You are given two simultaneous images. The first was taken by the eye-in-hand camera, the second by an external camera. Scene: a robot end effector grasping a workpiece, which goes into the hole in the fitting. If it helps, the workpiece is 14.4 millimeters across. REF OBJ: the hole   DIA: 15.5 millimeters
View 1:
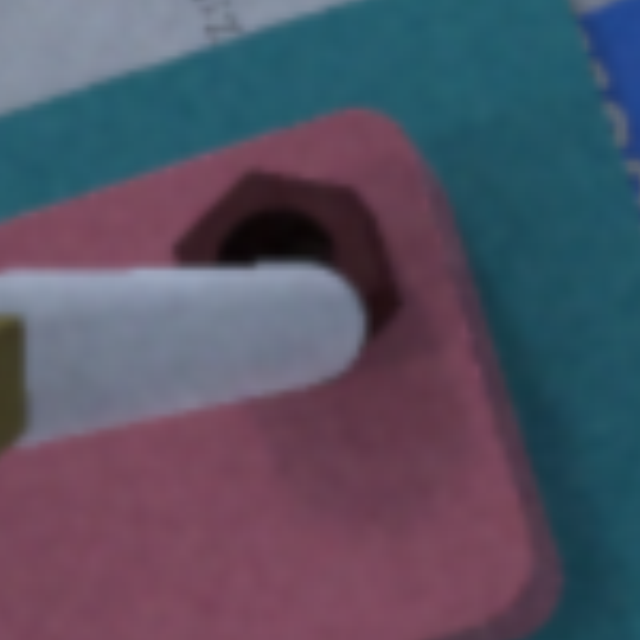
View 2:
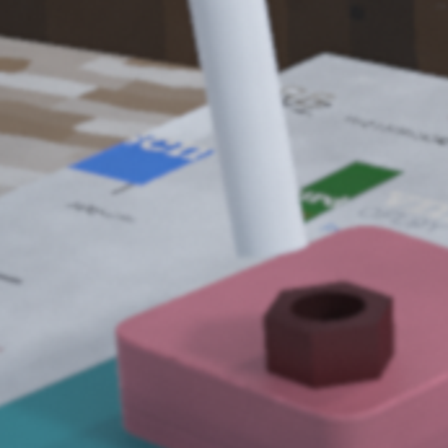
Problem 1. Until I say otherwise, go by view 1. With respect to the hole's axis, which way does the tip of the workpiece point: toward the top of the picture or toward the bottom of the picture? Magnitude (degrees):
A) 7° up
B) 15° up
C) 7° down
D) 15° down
B

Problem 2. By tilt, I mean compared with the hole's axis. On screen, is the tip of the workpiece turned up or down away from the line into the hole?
up

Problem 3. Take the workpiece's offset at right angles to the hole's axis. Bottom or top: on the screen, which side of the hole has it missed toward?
bottom

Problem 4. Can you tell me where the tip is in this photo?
(304, 325)

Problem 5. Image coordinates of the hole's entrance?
(275, 265)

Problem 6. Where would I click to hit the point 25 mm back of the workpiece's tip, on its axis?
(241, 332)

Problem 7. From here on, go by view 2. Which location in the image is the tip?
(271, 250)

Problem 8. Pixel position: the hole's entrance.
(328, 306)

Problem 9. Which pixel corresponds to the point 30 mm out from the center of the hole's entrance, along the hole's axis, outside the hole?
(320, 165)

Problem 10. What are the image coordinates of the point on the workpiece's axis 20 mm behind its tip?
(253, 152)

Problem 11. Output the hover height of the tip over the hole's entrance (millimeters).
10.1

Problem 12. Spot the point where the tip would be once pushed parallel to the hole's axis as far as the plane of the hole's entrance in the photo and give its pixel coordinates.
(274, 296)

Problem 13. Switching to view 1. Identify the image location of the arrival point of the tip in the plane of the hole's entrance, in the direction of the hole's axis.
(326, 344)

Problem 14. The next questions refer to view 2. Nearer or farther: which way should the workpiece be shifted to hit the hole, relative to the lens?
Nearer

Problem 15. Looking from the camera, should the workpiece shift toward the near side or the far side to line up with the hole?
Near side
